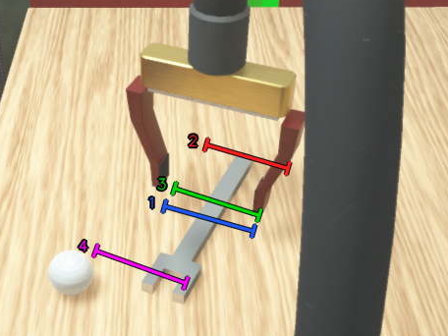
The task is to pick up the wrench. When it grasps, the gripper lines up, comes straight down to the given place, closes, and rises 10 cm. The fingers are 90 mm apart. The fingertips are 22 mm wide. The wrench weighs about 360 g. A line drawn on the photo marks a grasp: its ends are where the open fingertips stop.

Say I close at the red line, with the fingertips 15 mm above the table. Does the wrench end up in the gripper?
No.
